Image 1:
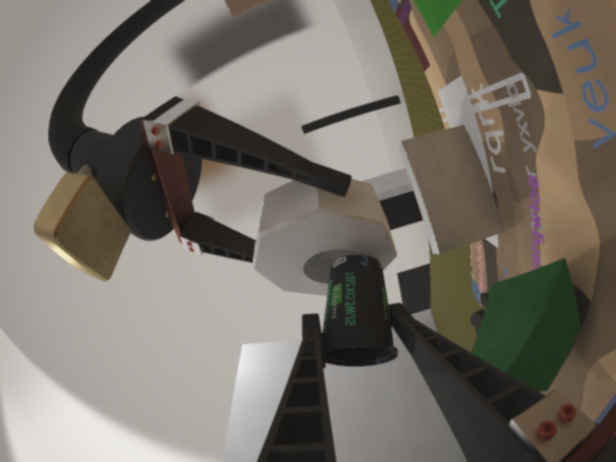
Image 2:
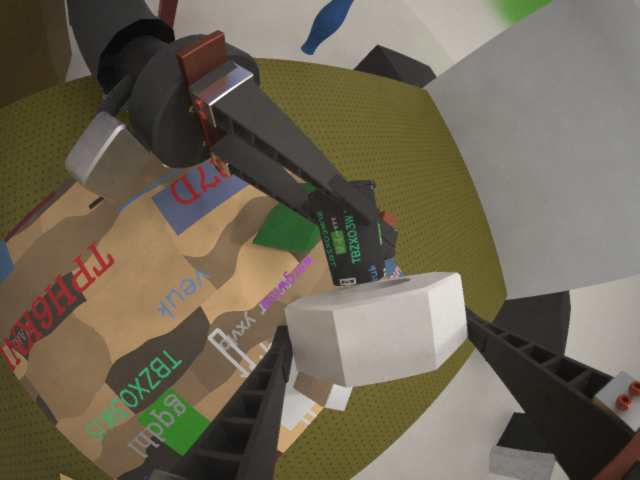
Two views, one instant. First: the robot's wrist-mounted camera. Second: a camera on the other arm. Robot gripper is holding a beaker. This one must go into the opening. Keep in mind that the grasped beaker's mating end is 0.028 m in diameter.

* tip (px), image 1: (356, 270)
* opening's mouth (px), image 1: (335, 268)
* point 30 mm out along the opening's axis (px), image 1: (340, 319)
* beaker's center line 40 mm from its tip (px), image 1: (357, 343)
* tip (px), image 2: (359, 278)
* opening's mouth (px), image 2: (375, 285)
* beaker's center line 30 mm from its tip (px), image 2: (348, 221)
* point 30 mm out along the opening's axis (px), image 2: (363, 225)
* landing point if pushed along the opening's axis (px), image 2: (361, 286)
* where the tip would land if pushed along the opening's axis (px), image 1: (355, 264)

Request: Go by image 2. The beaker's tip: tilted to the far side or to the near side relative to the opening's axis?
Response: far side

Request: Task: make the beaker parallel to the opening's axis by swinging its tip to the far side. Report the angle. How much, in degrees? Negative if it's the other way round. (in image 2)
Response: -7

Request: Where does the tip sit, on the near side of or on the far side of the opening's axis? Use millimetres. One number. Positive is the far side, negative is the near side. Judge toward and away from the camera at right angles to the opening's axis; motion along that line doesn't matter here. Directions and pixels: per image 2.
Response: +9

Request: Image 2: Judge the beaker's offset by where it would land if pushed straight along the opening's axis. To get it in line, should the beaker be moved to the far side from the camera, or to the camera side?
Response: To the camera side, 9 mm.

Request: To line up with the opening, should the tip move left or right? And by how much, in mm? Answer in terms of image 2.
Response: right, 7 mm

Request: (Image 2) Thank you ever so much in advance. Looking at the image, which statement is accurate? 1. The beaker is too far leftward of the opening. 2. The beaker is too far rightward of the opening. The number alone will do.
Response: 1
